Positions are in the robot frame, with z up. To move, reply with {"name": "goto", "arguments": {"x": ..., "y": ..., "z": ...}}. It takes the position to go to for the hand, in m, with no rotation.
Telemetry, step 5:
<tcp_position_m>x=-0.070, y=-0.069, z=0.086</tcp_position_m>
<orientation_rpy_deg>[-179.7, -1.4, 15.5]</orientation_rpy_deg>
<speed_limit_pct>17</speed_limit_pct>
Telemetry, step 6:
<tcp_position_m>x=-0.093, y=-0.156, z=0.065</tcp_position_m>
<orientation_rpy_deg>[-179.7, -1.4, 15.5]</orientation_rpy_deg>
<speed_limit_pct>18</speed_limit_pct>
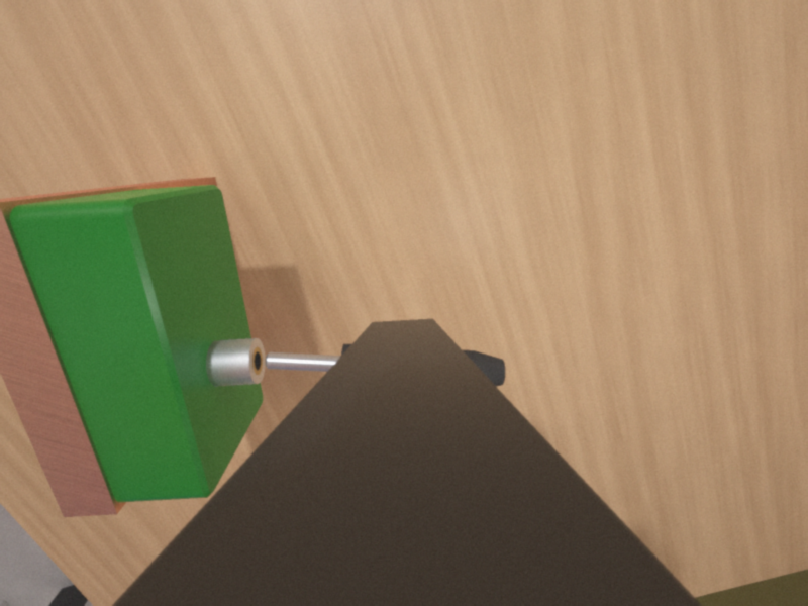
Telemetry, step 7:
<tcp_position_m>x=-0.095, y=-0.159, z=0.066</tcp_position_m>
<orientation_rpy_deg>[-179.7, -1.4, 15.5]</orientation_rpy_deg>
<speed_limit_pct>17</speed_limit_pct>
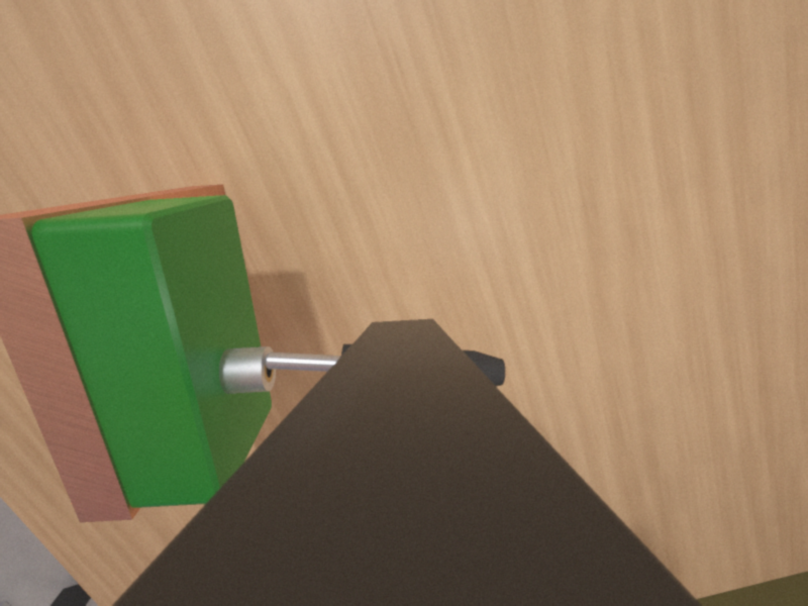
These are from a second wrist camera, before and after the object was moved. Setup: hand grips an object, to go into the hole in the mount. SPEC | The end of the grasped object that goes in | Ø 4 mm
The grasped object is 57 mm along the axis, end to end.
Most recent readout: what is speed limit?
17%
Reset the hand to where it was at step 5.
{"name": "goto", "arguments": {"x": -0.070, "y": -0.069, "z": 0.086}}
